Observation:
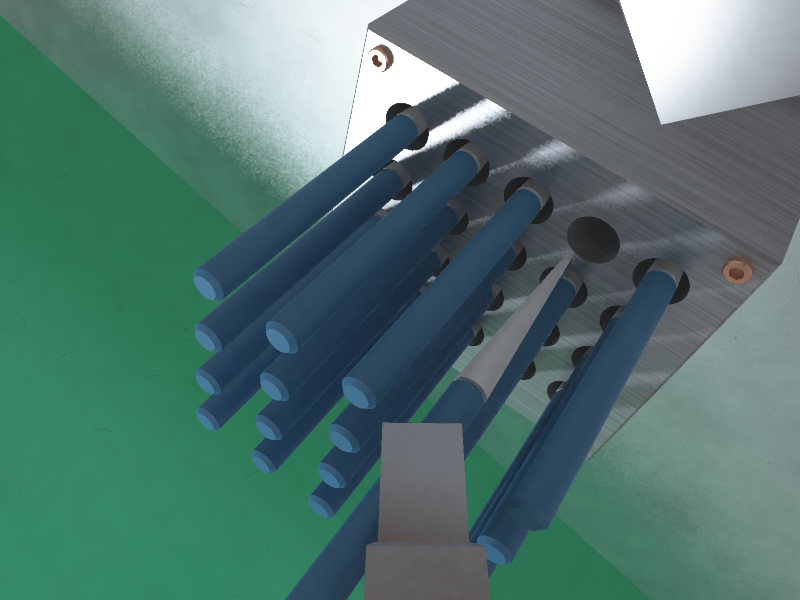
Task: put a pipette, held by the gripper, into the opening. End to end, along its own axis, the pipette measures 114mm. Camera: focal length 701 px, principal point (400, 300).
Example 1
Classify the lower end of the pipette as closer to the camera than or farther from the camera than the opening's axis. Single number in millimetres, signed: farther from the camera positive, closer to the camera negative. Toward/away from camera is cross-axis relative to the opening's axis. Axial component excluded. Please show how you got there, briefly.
Tip at (569, 255), opening at (592, 240)
Gap along the axis ≈ 2.7 mm
Pushed straight in, it lands at (574, 249)
Its miss has a component of 17.7 px farther from the camera
Scale that way ≈ 3.47 px/mm
Offset = 17.7 / 3.47 = 5.1 mm
Final answer: 5.1
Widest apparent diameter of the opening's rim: 56 px
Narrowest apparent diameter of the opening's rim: 43 px
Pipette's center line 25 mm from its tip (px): (521, 321)
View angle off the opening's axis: 39°
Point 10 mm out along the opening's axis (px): (575, 265)
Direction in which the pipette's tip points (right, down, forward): [0.55, -0.58, 0.61]
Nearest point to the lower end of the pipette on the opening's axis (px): (588, 246)
